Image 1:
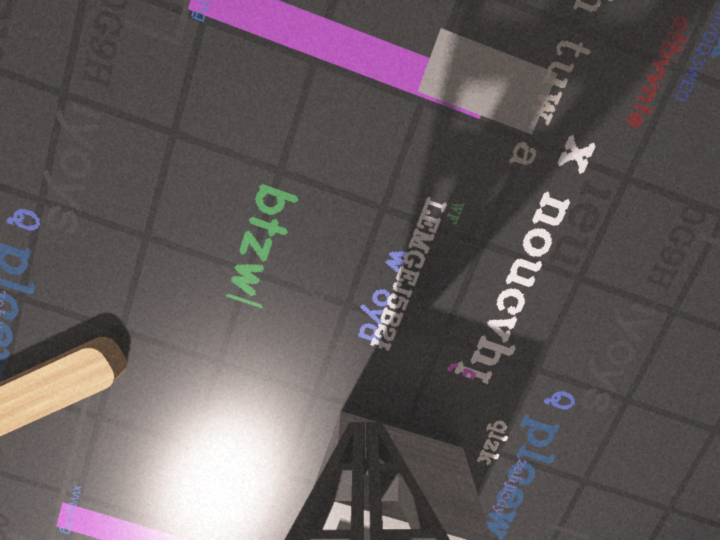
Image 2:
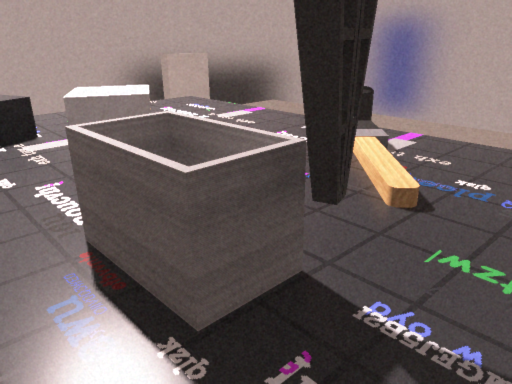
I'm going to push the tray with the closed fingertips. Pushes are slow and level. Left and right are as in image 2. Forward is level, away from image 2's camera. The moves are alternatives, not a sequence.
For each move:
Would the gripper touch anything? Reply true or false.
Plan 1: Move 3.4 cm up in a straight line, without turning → false
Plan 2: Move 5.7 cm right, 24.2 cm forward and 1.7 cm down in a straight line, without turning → false
